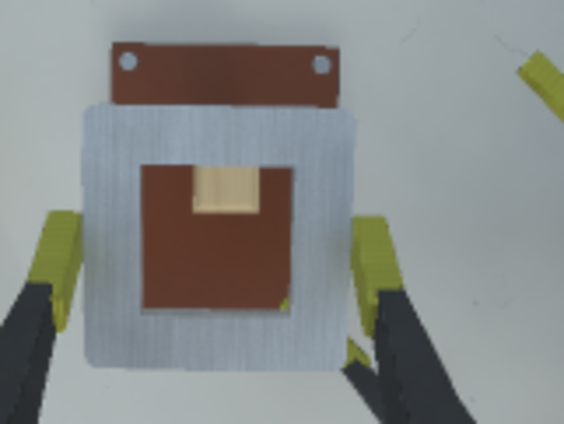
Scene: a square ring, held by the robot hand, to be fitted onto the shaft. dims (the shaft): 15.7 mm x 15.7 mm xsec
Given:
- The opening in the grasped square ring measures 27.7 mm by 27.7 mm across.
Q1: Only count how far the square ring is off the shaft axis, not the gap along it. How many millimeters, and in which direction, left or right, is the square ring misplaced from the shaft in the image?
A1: 1.9 mm, left

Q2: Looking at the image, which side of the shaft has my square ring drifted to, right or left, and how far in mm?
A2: Left, 1.9 mm

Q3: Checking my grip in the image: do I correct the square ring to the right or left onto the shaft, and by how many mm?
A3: Right, 1.9 mm

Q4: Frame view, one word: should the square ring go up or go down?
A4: up
